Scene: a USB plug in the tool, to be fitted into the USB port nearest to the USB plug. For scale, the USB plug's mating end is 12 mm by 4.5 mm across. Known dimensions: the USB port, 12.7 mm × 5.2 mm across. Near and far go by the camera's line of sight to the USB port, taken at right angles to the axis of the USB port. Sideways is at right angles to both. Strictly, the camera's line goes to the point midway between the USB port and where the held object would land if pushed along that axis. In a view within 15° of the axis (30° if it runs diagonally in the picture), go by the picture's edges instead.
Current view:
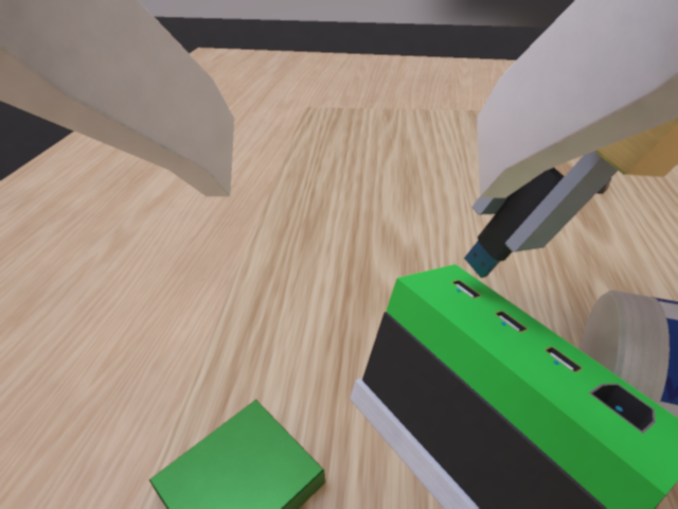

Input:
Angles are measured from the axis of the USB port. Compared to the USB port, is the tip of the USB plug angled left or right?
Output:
Left.

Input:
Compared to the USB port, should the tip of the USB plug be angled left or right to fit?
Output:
Right.

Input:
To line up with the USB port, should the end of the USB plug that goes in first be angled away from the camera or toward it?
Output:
toward

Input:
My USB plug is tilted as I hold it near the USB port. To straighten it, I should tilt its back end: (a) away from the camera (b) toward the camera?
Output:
a
